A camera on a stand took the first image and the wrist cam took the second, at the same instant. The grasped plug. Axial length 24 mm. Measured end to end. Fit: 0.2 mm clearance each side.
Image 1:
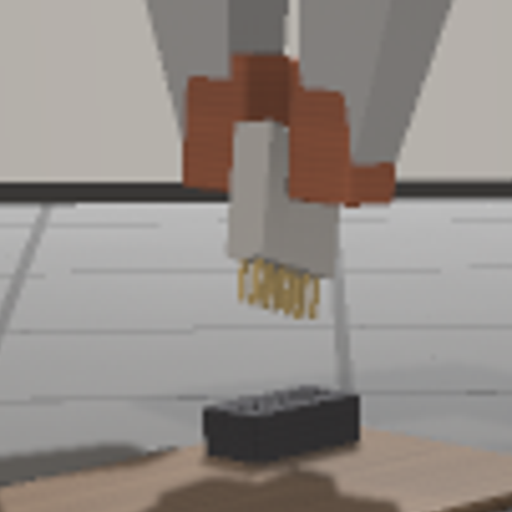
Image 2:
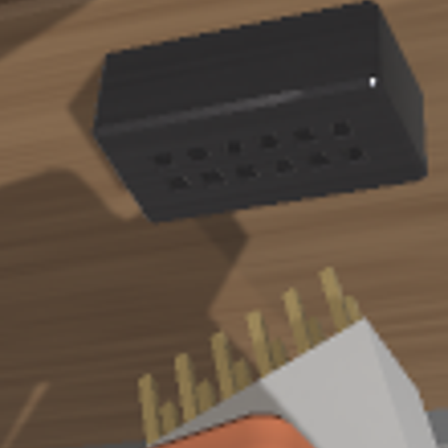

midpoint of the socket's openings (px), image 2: (257, 158)
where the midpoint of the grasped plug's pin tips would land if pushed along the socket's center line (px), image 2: (257, 158)
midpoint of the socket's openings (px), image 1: (281, 399)
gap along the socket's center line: 12.3 mm
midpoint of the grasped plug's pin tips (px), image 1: (277, 310)
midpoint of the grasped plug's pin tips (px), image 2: (247, 341)
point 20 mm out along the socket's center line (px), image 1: (274, 253)
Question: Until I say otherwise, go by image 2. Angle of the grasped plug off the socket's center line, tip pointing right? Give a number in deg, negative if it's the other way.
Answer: -13
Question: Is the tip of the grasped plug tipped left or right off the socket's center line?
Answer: left
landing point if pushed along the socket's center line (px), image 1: (281, 399)
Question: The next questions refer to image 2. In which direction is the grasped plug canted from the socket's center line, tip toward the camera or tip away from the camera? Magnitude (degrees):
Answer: away, 16°
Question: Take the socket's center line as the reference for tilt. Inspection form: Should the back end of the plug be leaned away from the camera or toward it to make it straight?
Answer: The back end should be leaned 16° away from the camera.
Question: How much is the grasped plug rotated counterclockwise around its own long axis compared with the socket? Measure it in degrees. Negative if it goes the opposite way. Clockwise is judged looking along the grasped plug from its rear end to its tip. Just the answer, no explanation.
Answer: +8
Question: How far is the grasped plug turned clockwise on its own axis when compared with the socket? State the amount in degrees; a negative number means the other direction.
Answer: -8
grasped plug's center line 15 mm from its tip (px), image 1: (285, 199)
